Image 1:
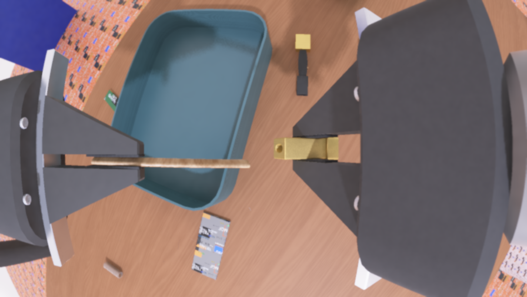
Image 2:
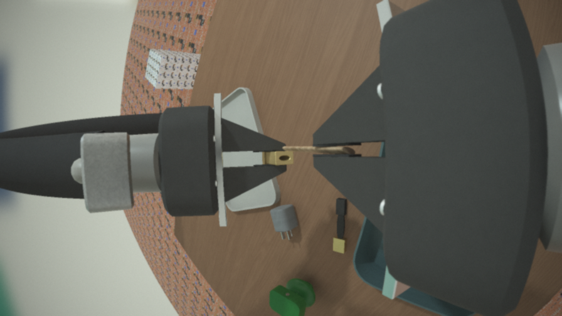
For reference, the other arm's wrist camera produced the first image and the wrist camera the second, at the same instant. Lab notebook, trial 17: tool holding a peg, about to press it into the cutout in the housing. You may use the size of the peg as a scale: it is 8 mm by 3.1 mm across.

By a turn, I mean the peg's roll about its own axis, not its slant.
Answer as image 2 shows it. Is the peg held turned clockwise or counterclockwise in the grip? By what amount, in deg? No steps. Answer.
Clockwise, 14°

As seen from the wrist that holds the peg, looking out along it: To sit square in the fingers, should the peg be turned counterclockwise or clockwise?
Counterclockwise
